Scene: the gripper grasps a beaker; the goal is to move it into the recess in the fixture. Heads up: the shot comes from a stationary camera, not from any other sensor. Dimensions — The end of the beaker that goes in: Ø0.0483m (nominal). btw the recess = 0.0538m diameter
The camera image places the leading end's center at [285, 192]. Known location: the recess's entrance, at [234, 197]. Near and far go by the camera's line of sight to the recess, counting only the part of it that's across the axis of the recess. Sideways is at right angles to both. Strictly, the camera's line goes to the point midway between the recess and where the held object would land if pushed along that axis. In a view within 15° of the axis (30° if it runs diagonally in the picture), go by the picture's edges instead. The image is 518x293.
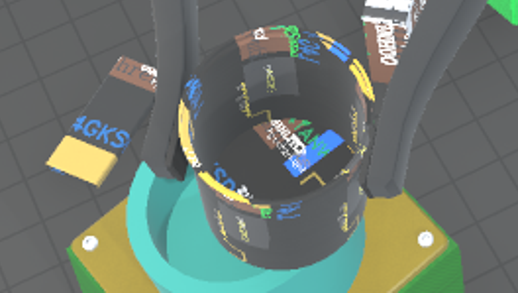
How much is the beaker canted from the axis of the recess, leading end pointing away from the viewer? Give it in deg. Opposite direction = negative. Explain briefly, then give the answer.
Leading end at [285, 192]
50 mm back along its center line: [278, 122]
If it were straight, that would be at [245, 116]
The difference has a component of 19.6 px toward the viewer
At about 3.09 px/mm, that's 19.6 / 3.09 = 6.3 mm
Its back end leans asin(6.3 / 50) = 7° that way, so its leading end points away from the viewer
So: +7
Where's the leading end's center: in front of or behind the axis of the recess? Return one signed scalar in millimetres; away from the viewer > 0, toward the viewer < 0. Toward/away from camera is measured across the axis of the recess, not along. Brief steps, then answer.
Leading end at [285, 192], recess at [234, 197]
Gap along the axis ≈ 7.4 mm
Pushed straight in, it lands at [291, 202]
Its miss has a component of 33.5 px toward the viewer
Scale that way ≈ 2.93 px/mm
Offset = 33.5 / 2.93 = 11.4 mm
So: -11.4
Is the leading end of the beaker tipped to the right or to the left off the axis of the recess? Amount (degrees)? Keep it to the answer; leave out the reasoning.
left, 8 degrees
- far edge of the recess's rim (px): [197, 130]
